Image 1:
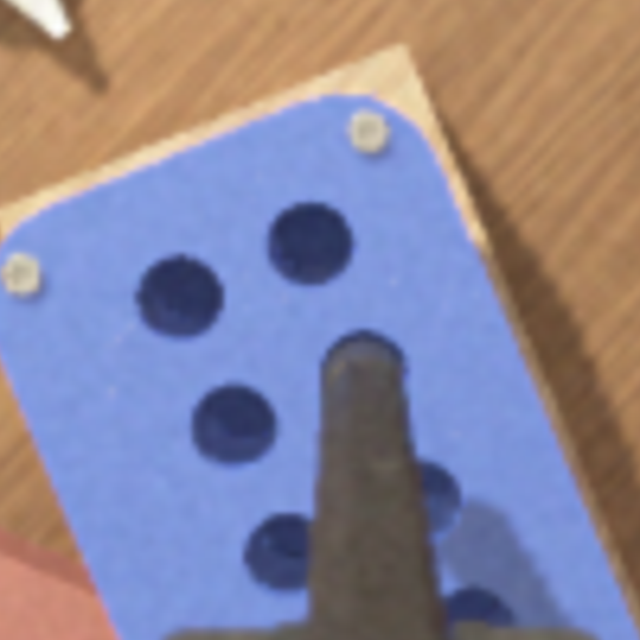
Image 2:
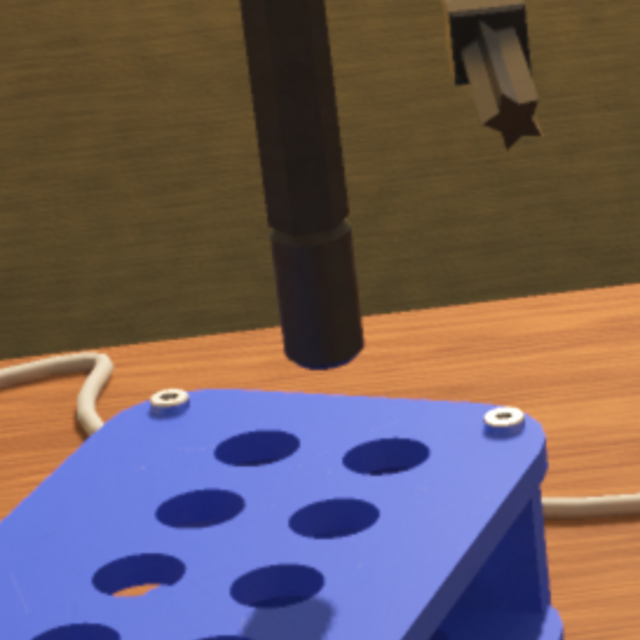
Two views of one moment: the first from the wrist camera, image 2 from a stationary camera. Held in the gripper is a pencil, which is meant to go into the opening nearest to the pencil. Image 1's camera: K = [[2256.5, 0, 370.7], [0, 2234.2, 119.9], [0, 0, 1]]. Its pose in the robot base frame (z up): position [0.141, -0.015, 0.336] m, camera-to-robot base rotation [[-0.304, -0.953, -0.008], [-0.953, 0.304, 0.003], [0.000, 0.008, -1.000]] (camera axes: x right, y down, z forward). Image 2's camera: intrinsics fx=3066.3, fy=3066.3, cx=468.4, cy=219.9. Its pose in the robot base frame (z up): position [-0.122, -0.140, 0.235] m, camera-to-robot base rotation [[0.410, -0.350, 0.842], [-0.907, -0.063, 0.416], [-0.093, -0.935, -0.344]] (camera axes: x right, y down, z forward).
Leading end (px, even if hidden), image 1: (363, 379)
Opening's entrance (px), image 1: (364, 373)
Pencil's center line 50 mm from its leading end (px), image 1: (369, 475)
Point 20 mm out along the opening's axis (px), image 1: (363, 399)
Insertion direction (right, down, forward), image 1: [0.00, -0.01, 1.00]
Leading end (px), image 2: (325, 357)
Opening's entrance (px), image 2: (334, 518)
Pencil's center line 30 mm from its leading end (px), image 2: (289, 62)
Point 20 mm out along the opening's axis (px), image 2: (311, 329)
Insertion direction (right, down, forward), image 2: [0.09, 0.93, 0.34]
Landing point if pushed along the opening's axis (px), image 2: (344, 512)
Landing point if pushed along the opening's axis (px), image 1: (363, 359)
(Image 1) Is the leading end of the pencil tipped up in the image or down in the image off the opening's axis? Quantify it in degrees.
Up, 1°
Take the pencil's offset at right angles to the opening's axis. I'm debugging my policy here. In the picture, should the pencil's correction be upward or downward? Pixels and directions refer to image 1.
Downward
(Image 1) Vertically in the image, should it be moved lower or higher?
Lower
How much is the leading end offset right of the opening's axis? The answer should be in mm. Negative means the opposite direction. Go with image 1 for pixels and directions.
0.0
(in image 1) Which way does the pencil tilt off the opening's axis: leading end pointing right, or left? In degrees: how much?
Left, 1°
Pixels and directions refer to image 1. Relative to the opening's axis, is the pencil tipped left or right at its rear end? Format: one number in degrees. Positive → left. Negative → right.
-1
